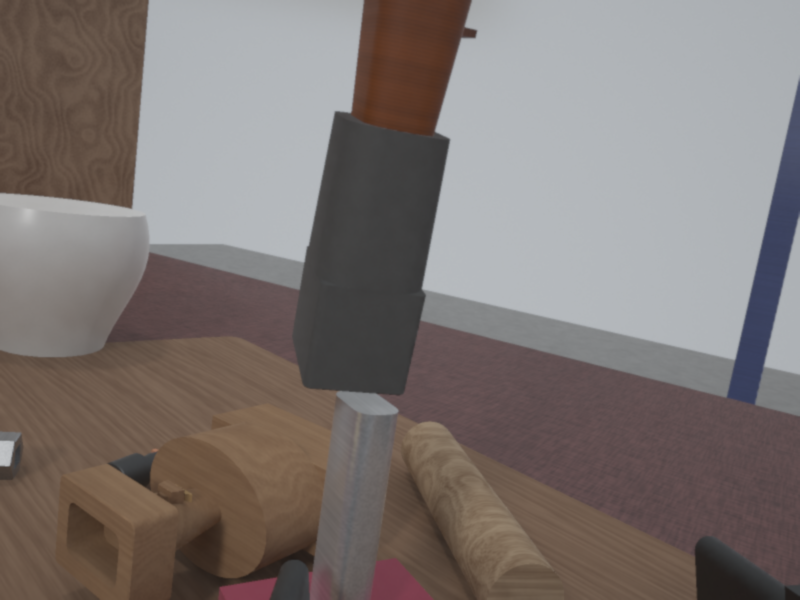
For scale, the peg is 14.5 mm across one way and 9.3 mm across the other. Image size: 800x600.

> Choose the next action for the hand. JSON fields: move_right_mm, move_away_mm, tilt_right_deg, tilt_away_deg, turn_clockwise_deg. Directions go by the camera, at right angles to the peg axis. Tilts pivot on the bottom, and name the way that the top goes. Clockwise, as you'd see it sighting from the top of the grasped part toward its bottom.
{"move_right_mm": 5.3, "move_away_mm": -1.4, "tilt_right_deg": -3, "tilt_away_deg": 9, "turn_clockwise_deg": -14}

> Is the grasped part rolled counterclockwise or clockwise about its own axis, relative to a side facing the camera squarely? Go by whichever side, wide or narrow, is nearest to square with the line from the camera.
counterclockwise
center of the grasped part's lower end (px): (344, 364)
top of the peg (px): (366, 402)
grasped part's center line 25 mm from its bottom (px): (368, 243)
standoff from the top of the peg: 6.8 mm
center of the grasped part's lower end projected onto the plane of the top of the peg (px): (340, 396)
